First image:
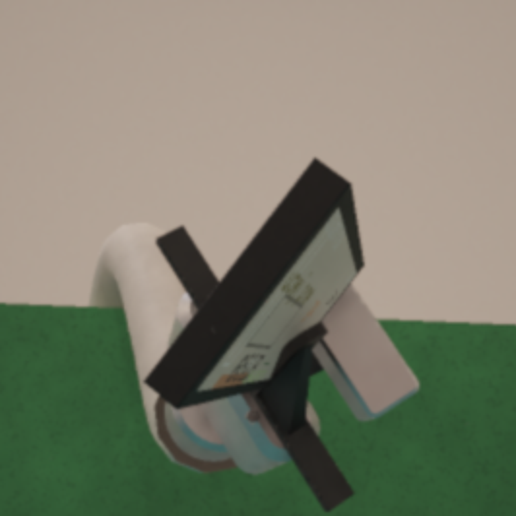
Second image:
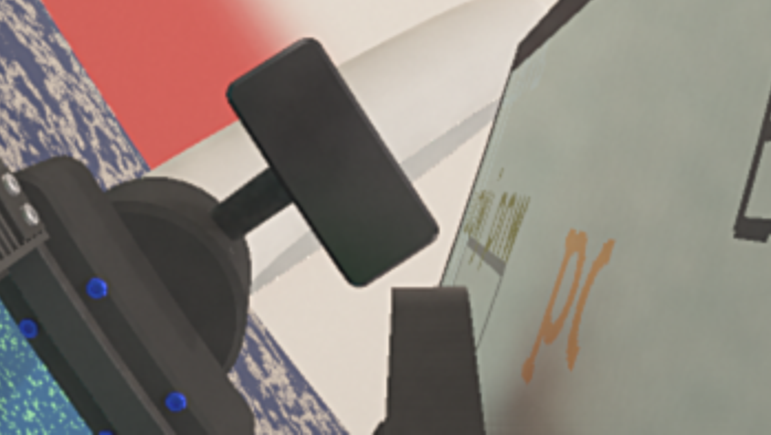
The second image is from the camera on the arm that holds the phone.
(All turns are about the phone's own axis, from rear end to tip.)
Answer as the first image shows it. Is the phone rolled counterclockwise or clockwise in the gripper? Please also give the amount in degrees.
Counterclockwise, 19°
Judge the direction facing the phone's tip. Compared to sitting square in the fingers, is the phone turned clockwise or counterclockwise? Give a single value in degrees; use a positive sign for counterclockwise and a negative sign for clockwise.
+19
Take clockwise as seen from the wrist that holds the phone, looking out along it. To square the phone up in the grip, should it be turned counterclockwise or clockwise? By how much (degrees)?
Counterclockwise, 19°
